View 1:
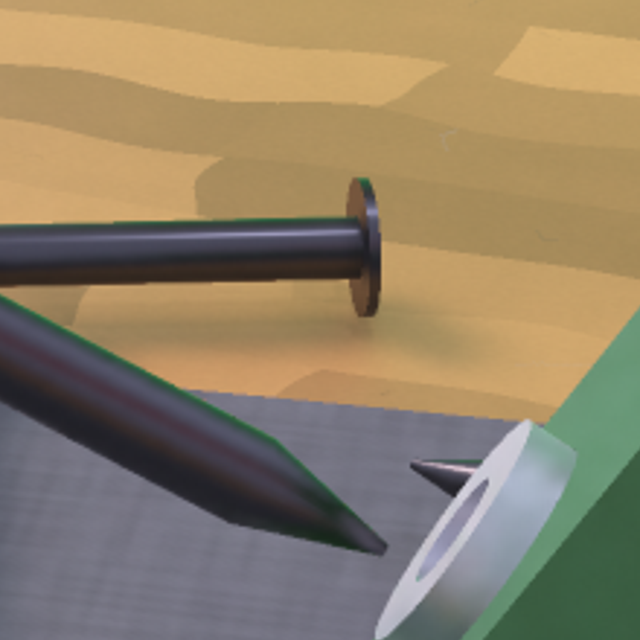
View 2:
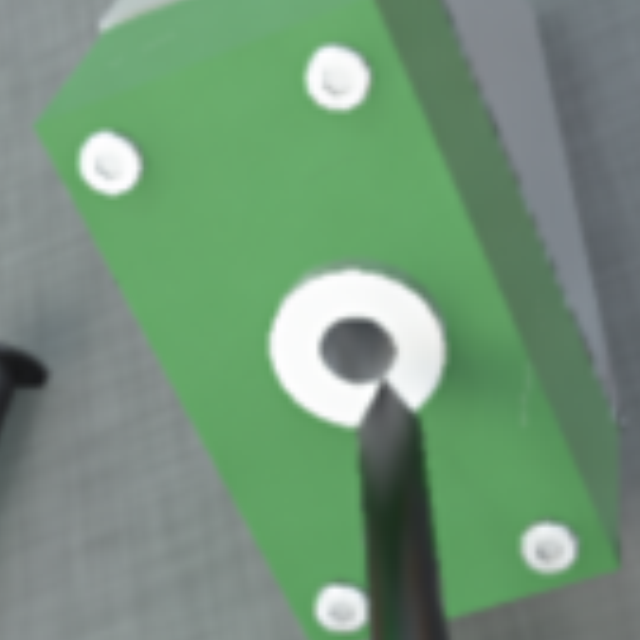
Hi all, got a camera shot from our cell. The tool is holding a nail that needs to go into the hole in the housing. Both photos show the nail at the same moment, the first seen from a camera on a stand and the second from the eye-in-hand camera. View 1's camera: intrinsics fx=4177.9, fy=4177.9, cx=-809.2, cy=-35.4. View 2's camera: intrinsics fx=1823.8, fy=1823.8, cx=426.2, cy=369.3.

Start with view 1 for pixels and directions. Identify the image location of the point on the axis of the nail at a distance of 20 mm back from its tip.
(83, 392)
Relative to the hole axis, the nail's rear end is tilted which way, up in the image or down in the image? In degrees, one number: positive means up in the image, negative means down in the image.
-6.5
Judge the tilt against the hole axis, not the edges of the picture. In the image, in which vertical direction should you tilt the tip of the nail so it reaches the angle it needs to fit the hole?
Down
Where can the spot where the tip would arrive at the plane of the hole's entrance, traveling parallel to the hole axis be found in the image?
(421, 575)
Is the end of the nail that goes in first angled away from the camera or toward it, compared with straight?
away
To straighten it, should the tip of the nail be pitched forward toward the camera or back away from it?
The tip should be pitched forward toward the camera.
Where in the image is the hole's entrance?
(452, 529)
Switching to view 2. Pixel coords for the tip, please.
(384, 382)
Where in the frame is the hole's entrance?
(357, 350)
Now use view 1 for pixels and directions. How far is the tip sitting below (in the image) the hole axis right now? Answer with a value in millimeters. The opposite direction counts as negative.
3.3
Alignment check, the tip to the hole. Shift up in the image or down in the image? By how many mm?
up, 3.3 mm
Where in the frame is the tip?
(384, 550)
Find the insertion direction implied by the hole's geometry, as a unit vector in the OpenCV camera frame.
[0.81, 0.56, -0.19]
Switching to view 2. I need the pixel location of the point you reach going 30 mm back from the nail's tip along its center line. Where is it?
(402, 568)
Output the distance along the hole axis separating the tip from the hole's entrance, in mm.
2.6 mm
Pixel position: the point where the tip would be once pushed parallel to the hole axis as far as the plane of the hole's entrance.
(387, 368)
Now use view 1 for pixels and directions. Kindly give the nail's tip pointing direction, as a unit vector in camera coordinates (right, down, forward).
[0.88, 0.46, -0.10]
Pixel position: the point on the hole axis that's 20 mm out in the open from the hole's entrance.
(167, 338)
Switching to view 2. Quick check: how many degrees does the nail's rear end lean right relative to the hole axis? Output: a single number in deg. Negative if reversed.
8.3
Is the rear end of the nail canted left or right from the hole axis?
right
